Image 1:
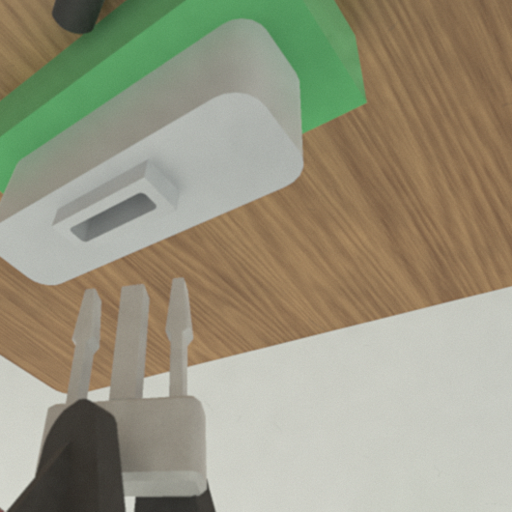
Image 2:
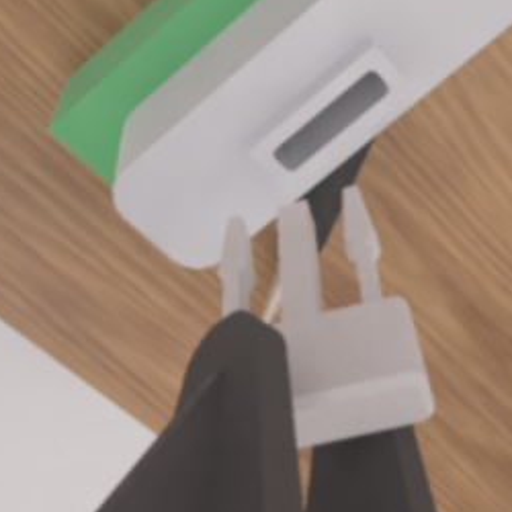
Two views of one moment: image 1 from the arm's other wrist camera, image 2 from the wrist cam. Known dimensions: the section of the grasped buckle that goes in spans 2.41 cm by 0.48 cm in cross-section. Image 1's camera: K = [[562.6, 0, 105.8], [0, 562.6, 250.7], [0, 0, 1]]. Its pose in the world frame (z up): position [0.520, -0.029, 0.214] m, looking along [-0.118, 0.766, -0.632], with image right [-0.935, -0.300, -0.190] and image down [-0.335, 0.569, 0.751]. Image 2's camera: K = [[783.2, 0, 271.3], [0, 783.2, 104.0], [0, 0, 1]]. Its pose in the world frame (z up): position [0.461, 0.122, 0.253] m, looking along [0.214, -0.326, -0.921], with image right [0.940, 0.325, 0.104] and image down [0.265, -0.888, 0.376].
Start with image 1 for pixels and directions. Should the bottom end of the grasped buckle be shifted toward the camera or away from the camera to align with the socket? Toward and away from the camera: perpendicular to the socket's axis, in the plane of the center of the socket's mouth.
Away

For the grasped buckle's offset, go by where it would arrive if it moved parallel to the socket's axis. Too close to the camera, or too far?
Too close.

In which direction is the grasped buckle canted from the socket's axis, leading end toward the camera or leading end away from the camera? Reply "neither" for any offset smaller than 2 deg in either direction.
Away

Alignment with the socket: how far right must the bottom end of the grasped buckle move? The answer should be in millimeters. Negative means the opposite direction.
-9.2

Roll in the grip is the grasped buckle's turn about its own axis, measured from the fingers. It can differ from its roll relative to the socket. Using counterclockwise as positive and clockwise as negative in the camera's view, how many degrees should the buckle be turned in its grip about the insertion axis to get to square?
+32°

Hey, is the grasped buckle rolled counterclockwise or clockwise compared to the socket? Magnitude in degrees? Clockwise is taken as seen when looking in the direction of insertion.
Clockwise, 25 deg

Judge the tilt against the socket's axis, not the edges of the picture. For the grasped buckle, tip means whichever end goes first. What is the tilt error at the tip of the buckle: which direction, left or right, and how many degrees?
Left, 4°

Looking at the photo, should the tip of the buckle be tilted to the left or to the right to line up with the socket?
To the right.
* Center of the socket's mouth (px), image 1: (111, 218)
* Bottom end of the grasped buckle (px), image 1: (135, 291)
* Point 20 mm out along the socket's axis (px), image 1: (95, 281)
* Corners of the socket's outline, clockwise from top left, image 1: (67, 229), (142, 191), (158, 207), (84, 243)
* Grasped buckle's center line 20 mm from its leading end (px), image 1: (128, 371)
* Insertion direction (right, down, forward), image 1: [0.19, -0.75, 0.63]
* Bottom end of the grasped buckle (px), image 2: (295, 213)
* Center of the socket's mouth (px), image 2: (330, 121)
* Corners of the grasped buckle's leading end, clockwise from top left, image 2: (227, 218), (356, 185), (363, 209), (236, 241)
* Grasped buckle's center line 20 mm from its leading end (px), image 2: (301, 296)
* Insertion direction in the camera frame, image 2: [-0.10, -0.38, 0.92]
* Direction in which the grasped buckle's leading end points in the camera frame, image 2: [-0.02, -0.45, 0.89]
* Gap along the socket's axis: 24.8 mm
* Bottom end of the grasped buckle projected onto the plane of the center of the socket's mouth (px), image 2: (278, 148)
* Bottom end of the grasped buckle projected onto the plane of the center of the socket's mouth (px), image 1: (151, 209)

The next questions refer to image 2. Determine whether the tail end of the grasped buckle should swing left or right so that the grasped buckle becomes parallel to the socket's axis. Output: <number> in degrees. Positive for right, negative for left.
6
